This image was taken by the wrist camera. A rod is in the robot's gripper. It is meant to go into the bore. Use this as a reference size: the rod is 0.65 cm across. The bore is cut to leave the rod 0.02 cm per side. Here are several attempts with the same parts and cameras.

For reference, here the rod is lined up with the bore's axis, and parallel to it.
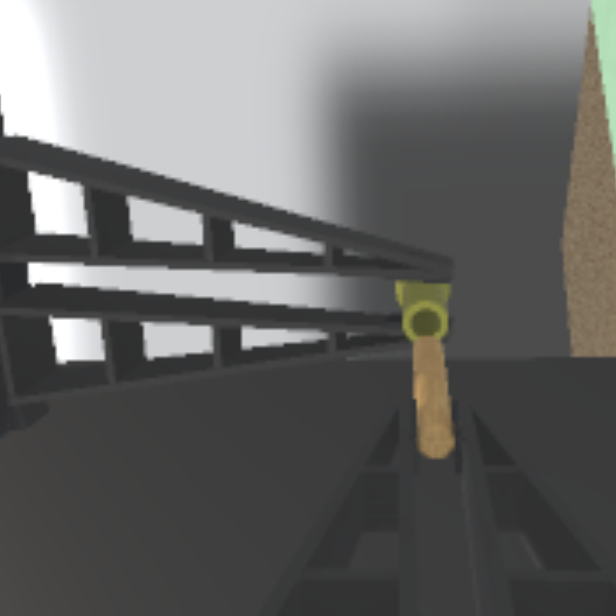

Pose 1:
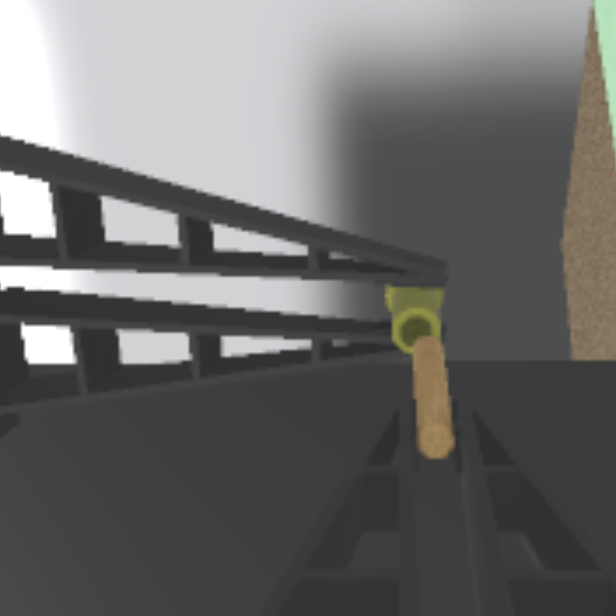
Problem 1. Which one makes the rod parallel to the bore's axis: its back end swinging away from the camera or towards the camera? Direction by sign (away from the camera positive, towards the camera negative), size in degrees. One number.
0

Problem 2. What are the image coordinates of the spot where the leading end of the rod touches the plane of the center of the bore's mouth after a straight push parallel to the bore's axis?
[427, 348]

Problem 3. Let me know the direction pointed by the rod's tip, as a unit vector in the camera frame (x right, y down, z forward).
[0.03, -0.41, 0.91]

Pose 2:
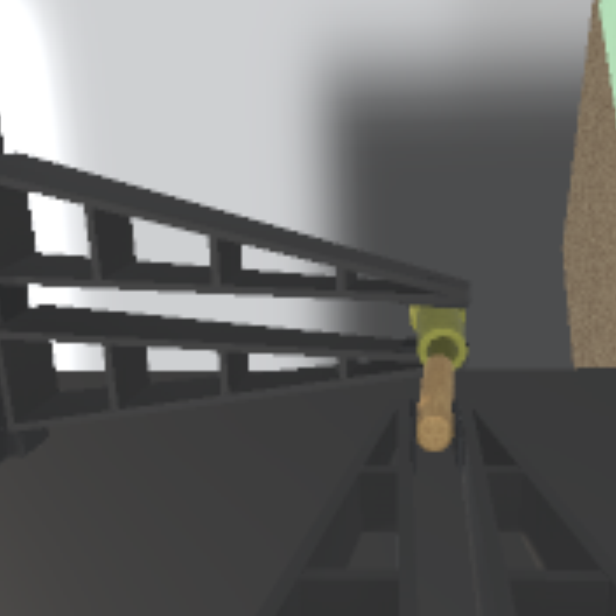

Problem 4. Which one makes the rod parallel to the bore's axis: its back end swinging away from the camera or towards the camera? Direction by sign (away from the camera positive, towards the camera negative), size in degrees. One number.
8

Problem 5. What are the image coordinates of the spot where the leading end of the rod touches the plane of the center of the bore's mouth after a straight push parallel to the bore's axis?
[437, 360]

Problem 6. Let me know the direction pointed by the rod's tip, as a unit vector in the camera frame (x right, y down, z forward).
[0.09, -0.28, 0.96]
